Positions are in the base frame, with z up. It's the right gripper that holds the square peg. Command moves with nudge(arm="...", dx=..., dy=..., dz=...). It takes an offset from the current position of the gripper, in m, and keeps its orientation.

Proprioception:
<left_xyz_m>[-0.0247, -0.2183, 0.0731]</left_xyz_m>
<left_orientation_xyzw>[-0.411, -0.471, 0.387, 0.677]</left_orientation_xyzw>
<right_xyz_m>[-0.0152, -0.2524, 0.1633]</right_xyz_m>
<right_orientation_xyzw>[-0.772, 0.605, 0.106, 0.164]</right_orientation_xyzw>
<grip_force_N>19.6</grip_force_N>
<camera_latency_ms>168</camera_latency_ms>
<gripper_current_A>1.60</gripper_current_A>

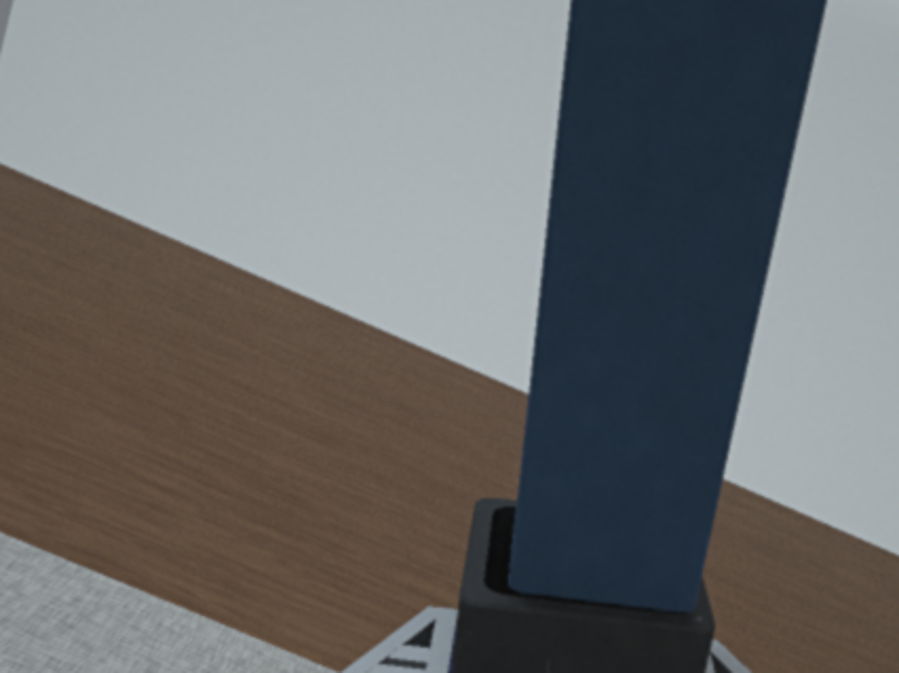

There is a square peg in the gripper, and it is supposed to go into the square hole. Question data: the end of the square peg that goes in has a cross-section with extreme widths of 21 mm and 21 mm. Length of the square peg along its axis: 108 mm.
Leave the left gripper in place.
nudge(arm="left", dx=0.0000, dy=0.0000, dz=0.0000)
